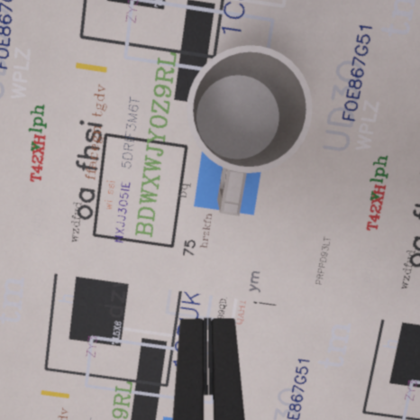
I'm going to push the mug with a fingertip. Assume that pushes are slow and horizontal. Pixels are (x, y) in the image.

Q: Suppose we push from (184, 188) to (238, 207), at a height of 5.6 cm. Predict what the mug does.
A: It slides, and turns counterclockwise by about 20° (seen from above).

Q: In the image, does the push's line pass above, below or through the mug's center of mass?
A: Below it

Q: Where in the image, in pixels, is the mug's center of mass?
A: (240, 124)

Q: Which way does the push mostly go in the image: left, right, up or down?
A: right
